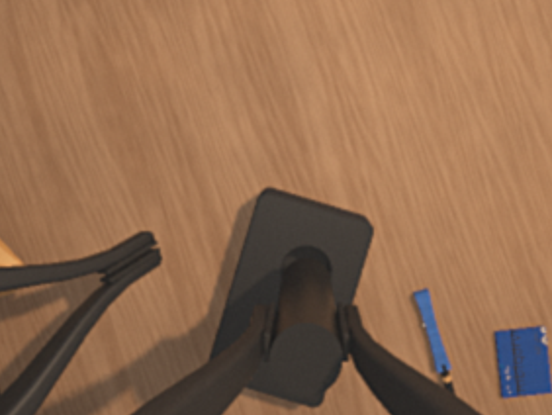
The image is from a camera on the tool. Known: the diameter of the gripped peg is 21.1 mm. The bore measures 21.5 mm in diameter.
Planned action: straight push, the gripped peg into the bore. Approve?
Yes. It's lined up and straight, so push it straight in.
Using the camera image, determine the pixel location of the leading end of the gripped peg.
(306, 282)
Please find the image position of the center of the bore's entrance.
(306, 271)
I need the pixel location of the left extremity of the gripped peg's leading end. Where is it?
(281, 282)
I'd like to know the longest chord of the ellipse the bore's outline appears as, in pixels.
48 px
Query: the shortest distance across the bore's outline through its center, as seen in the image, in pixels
47 px
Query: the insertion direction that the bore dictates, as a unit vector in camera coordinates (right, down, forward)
[0.00, 0.00, 1.00]
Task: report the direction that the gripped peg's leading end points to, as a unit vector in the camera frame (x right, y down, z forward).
[0.00, 0.00, 1.00]
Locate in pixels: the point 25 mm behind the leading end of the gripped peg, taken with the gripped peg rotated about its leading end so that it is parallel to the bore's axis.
(306, 305)
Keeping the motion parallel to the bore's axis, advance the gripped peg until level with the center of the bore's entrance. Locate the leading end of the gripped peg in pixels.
(306, 271)
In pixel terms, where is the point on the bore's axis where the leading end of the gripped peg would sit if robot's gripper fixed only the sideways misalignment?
(306, 282)
